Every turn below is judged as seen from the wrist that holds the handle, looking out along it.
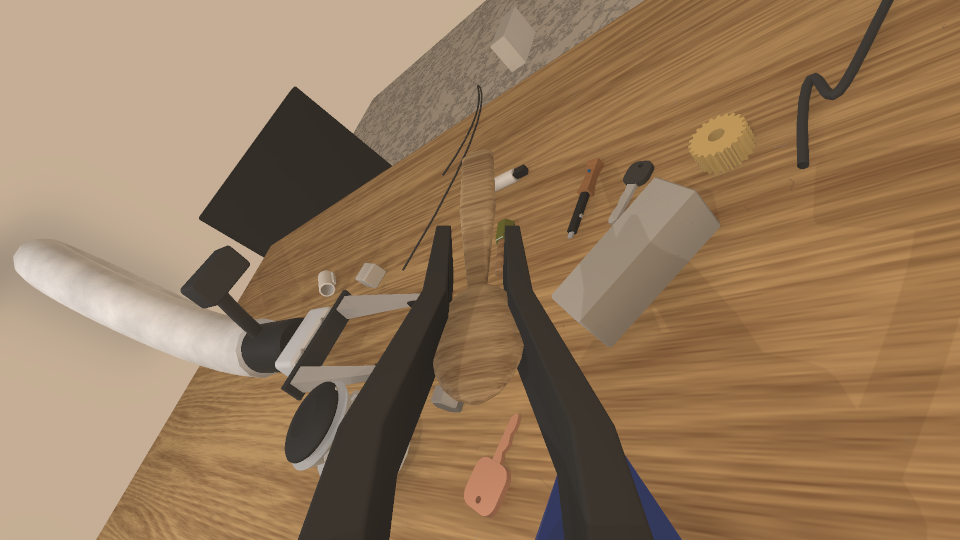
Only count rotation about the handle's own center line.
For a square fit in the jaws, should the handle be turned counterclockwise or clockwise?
clockwise
